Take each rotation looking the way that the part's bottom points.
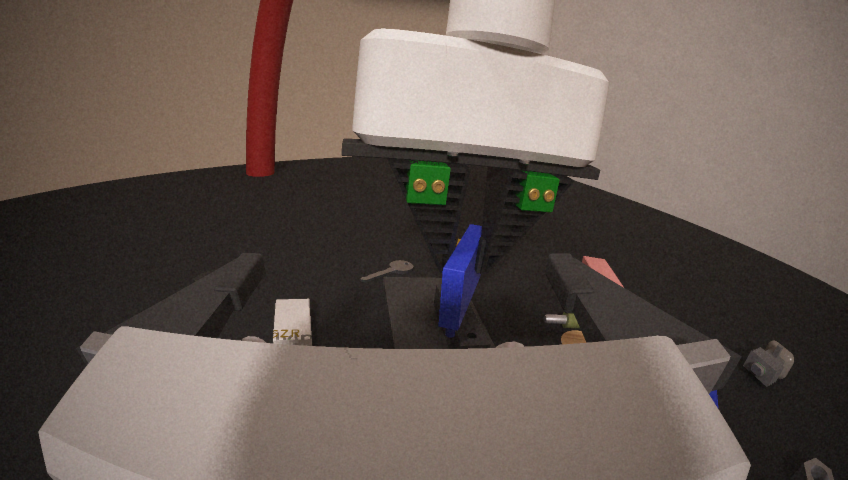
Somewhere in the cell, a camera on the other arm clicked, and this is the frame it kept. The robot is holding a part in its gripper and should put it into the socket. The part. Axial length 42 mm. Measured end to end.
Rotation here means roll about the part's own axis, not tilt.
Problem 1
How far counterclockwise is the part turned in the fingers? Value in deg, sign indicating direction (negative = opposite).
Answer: -27
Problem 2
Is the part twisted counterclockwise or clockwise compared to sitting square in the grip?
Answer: clockwise
